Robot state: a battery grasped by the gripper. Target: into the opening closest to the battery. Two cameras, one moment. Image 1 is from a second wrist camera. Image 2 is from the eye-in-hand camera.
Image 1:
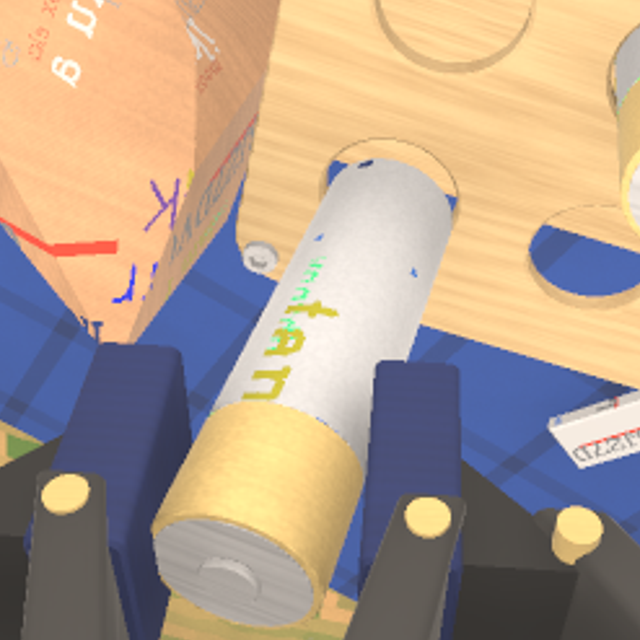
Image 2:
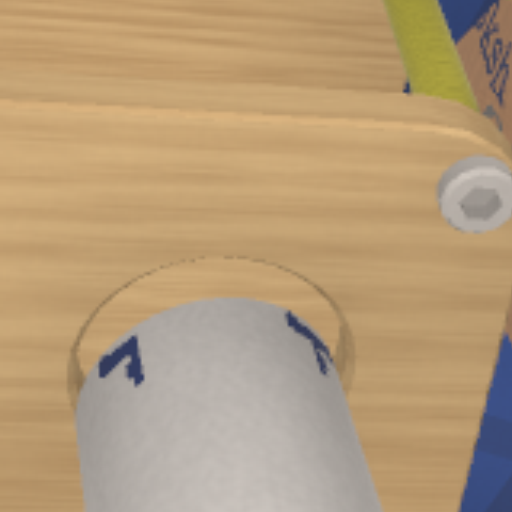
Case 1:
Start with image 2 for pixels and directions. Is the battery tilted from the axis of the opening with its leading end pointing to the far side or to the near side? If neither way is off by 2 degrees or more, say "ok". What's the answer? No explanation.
ok
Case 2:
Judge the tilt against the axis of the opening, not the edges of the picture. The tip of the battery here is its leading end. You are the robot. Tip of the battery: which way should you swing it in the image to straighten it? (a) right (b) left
a
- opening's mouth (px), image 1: (388, 199)
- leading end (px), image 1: (389, 212)
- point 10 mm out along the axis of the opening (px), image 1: (379, 236)
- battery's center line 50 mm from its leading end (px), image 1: (290, 441)
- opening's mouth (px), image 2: (212, 372)
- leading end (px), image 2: (207, 400)
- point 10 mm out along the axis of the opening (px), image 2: (221, 471)
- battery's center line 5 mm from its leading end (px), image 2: (217, 448)
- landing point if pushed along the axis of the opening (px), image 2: (204, 371)
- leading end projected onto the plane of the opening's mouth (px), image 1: (392, 201)
